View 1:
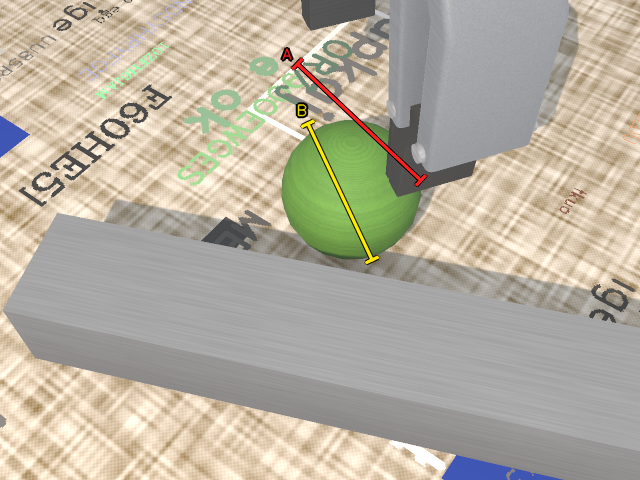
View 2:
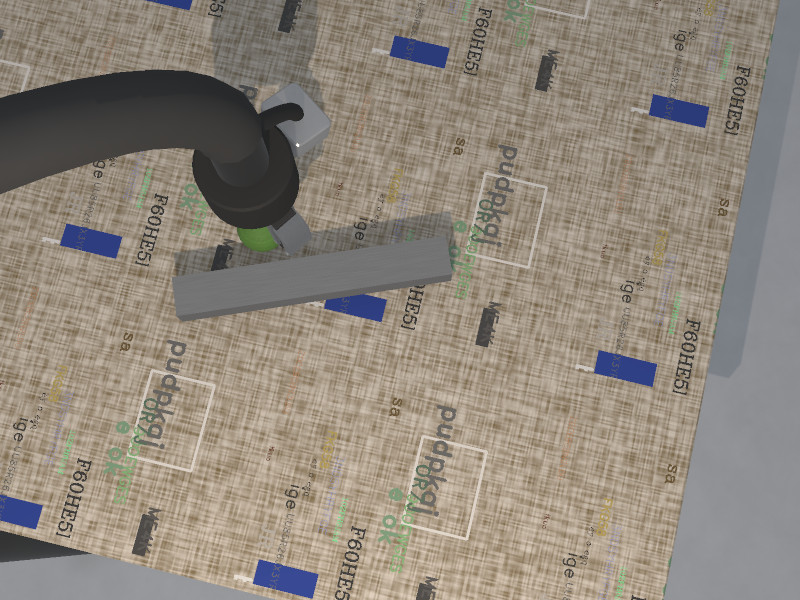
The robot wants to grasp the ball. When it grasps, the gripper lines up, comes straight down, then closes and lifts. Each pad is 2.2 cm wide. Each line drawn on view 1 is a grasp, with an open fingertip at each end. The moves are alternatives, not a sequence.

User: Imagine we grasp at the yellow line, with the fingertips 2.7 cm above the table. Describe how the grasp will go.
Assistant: A finger hits the solid steel bar on the way in.

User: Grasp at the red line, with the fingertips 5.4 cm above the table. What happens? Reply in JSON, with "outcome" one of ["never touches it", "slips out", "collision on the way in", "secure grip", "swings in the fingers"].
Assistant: {"outcome": "never touches it"}

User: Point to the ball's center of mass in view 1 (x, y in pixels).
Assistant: (351, 190)
